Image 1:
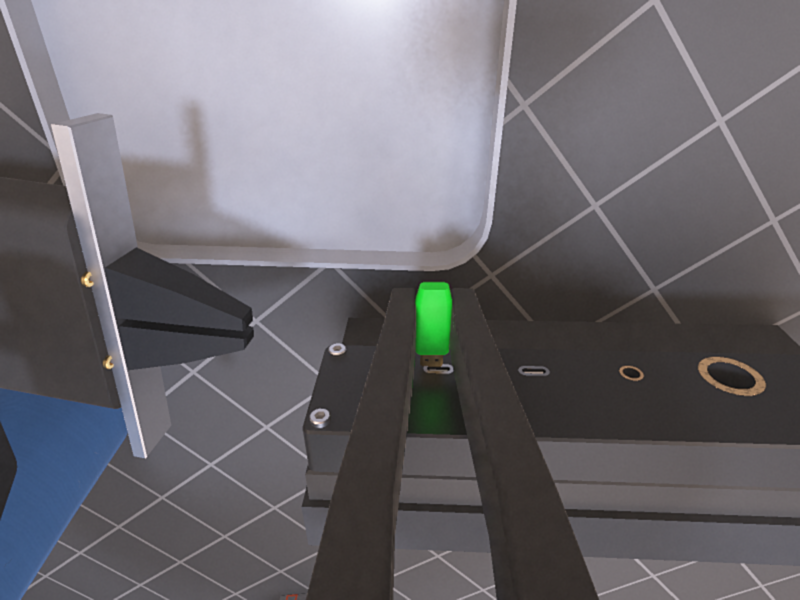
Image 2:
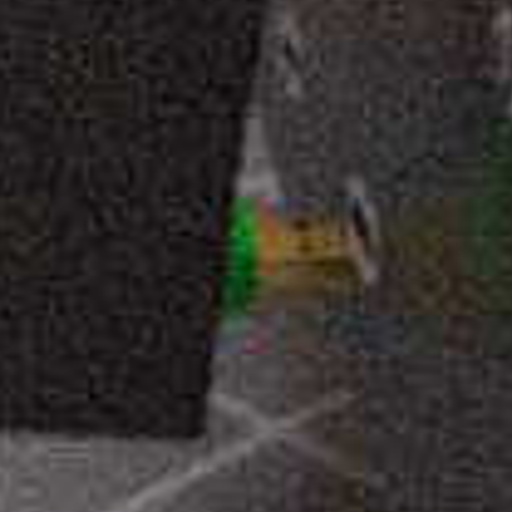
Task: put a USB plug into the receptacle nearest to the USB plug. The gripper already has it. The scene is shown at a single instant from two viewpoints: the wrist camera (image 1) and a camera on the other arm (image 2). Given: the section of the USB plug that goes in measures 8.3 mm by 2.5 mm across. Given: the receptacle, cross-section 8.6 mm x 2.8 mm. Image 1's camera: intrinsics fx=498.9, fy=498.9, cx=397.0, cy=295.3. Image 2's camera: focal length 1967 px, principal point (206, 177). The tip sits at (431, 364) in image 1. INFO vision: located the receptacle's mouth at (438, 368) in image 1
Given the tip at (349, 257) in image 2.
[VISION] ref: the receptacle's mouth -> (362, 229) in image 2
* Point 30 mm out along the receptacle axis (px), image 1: (440, 299)
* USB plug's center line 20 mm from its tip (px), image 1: (433, 321)
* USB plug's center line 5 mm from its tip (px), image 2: (275, 253)
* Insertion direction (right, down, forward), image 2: [0.99, -0.01, 0.10]
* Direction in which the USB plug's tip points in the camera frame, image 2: [0.99, 0.06, 0.12]
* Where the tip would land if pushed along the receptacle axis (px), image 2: (368, 257)
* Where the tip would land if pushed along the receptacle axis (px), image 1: (431, 367)
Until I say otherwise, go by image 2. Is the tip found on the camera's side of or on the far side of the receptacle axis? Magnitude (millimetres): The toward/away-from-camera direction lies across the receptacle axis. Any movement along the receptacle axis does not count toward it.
2 mm to the camera's side
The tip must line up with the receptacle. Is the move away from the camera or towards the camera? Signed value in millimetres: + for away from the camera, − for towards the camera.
2
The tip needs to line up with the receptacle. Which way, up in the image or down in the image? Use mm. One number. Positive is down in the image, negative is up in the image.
-2
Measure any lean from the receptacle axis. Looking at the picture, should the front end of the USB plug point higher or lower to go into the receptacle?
higher
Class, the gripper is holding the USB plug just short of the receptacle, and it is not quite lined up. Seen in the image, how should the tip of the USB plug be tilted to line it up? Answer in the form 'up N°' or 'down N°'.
up 4°
